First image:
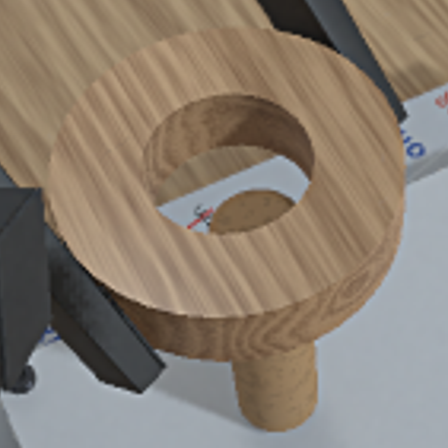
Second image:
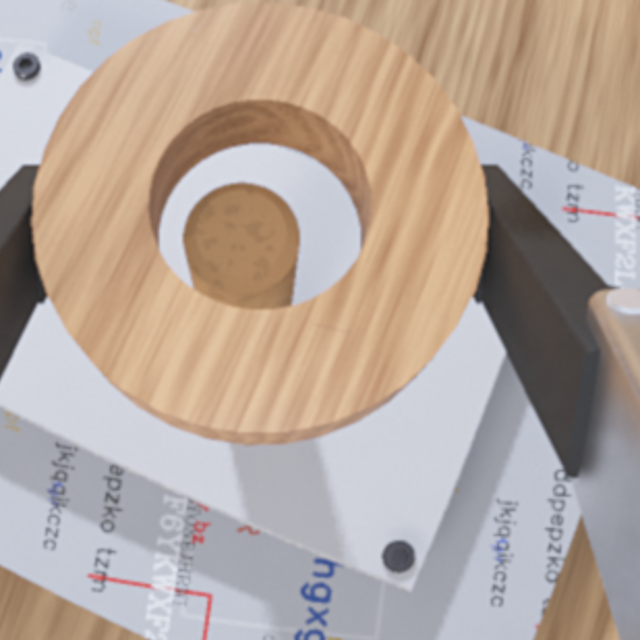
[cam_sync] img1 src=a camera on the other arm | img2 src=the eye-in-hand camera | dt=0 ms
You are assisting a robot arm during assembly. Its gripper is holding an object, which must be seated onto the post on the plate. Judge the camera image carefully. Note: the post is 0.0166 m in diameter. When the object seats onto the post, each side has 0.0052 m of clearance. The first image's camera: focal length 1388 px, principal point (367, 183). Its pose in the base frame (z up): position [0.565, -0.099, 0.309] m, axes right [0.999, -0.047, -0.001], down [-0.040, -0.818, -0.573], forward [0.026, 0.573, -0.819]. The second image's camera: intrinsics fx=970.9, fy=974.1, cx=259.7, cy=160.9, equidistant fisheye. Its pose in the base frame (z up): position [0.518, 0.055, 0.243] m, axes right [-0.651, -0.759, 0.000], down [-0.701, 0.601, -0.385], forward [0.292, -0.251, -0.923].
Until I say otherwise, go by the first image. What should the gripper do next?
It's lined up and straight, so push it straight on.
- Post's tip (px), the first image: (257, 222)
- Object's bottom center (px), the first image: (235, 211)
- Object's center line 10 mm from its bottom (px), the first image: (229, 176)
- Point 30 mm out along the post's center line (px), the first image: (243, 112)
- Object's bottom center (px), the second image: (260, 237)
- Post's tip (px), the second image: (241, 232)
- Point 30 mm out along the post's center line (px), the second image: (236, 145)
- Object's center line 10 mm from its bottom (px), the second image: (260, 211)
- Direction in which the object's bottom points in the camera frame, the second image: [0.00, 0.39, 0.92]
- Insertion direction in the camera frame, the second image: [0.00, 0.38, 0.92]
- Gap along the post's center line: 5 mm
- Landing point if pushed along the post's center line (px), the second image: (260, 247)
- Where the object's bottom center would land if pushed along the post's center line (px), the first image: (237, 226)
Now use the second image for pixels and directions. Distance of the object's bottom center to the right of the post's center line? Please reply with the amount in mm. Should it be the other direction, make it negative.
3
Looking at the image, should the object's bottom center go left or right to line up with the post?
Left
